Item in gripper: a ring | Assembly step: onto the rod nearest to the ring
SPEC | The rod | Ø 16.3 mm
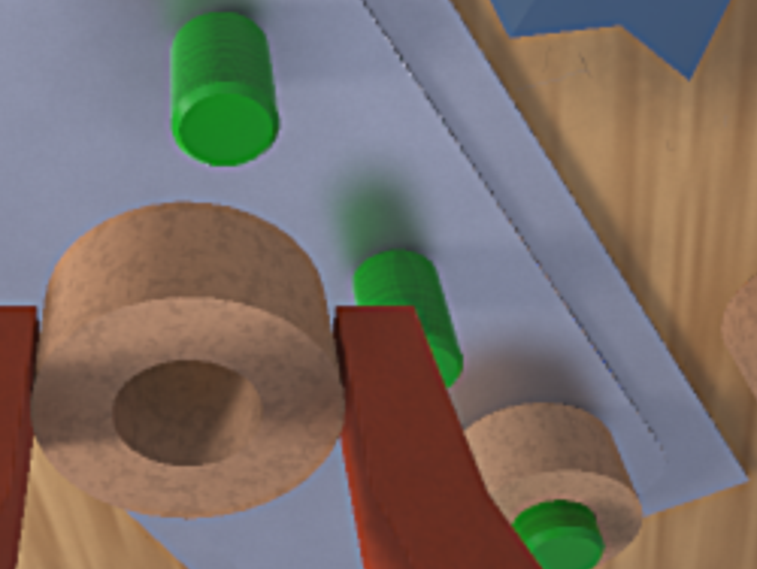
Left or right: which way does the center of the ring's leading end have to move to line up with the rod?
Right
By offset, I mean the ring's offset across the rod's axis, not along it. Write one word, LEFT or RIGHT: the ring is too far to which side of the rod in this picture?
LEFT
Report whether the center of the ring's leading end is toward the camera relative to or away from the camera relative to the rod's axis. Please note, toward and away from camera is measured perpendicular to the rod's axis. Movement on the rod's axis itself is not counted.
Away
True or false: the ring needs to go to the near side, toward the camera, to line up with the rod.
True
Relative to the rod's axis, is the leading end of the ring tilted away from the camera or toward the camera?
Away
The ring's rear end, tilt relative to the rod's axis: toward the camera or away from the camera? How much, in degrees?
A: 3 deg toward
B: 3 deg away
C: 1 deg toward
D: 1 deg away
A
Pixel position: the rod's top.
[225, 130]
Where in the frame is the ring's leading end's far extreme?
[190, 408]
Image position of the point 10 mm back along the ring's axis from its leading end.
[186, 380]
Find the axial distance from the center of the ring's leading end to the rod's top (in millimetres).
29
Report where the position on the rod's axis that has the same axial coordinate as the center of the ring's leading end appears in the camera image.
[236, 289]
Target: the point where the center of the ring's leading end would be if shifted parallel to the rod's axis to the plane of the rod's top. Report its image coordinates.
[183, 149]
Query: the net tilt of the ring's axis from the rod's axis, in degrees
3
